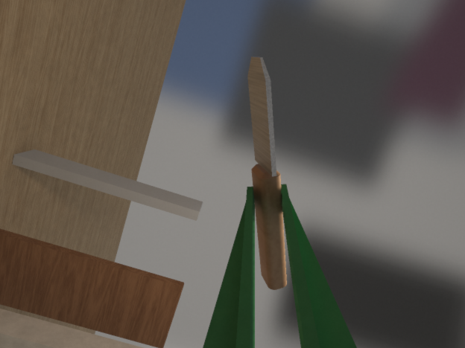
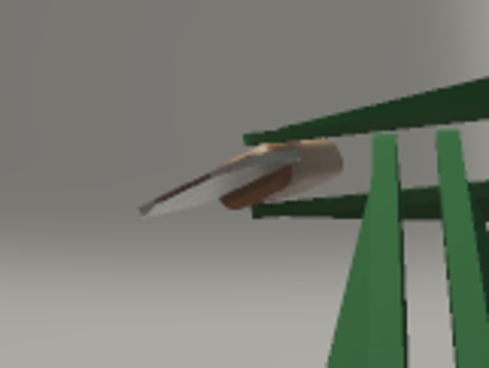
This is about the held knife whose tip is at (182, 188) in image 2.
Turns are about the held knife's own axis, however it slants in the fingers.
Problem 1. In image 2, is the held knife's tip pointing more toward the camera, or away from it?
Toward
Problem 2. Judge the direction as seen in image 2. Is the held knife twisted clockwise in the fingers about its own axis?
No
